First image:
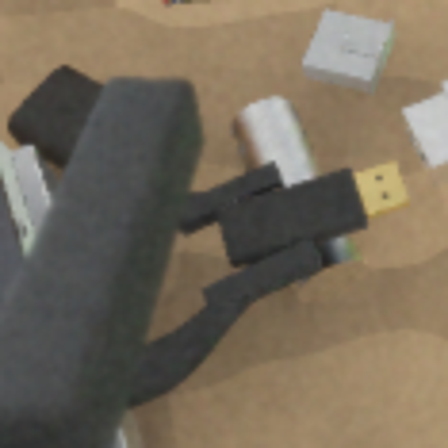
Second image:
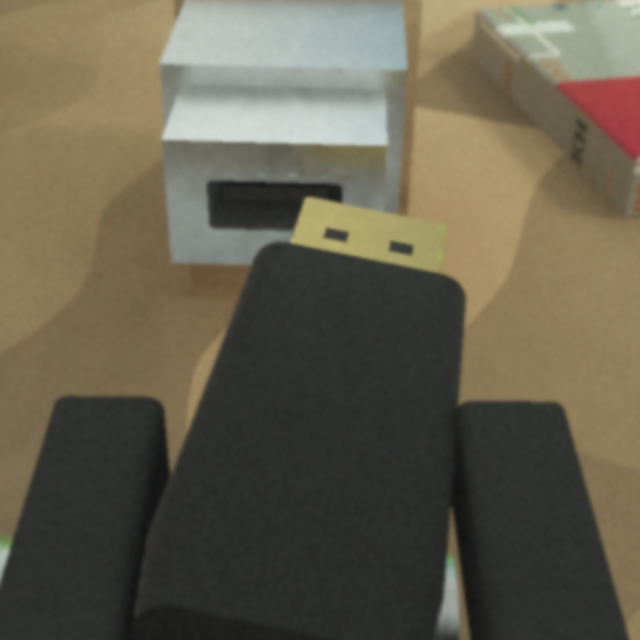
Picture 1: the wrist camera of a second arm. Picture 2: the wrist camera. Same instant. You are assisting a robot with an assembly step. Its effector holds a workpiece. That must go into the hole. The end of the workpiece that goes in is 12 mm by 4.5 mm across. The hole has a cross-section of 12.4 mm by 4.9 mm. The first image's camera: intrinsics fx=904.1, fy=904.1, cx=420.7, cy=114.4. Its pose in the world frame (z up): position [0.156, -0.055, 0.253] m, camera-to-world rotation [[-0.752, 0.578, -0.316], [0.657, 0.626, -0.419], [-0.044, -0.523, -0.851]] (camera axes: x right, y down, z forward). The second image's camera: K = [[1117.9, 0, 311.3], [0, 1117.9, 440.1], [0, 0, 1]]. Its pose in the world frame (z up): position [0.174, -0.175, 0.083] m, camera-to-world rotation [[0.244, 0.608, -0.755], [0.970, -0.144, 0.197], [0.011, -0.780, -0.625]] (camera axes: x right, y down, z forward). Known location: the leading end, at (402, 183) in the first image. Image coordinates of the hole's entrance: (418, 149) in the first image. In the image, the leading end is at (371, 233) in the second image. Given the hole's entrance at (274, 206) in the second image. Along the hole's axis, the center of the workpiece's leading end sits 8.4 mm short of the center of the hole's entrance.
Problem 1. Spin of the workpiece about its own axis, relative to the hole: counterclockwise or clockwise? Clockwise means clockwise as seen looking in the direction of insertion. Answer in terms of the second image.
clockwise
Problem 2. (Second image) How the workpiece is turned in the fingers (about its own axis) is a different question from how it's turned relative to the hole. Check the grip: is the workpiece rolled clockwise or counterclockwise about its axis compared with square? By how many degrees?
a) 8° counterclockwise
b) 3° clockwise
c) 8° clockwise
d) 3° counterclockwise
c
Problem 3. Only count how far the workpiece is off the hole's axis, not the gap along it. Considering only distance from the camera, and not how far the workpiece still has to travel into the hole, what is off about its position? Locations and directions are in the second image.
It is too close to the camera
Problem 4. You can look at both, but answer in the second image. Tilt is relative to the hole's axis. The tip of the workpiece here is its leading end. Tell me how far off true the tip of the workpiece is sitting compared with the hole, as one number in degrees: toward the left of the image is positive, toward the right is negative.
-6°
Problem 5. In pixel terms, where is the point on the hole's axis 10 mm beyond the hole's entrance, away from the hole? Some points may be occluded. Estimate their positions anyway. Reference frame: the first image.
(385, 163)
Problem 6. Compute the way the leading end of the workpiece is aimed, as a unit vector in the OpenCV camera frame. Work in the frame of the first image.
[0.95, -0.29, 0.14]
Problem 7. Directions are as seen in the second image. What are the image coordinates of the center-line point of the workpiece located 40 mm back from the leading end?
(297, 560)
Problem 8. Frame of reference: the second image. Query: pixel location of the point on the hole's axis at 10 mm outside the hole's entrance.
(267, 260)
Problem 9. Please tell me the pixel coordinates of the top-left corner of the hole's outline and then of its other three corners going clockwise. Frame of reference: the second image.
(206, 179), (343, 183), (341, 232), (209, 228)
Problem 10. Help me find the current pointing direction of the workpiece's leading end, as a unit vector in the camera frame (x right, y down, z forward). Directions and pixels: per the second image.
[0.15, -0.61, 0.78]
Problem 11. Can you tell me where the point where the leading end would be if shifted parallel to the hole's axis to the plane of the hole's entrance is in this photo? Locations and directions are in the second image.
(371, 188)
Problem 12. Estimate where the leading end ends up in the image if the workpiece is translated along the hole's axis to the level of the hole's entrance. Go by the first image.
(431, 171)
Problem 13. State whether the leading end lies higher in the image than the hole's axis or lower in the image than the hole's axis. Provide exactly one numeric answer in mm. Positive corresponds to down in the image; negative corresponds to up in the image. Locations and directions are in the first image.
+6.8
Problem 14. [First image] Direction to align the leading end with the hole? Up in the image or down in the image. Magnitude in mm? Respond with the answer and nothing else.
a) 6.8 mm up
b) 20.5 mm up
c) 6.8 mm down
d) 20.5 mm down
a
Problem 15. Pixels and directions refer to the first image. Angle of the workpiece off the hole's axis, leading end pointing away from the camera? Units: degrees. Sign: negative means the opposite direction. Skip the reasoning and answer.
-2
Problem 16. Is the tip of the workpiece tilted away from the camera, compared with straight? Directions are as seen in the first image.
No
